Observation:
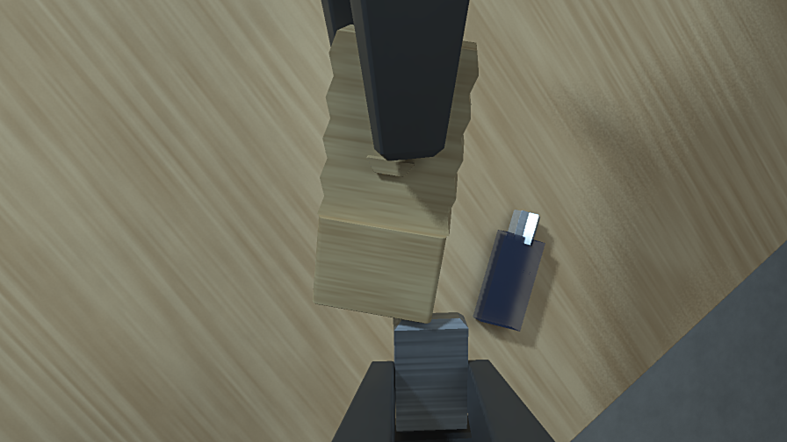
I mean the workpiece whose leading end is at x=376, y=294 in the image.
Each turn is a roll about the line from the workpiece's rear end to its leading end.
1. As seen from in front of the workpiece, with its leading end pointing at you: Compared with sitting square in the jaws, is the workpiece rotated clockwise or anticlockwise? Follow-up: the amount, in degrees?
Anticlockwise, 23 degrees
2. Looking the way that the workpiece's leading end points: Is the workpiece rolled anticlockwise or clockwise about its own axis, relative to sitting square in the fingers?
Clockwise
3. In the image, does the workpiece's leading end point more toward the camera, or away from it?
Away
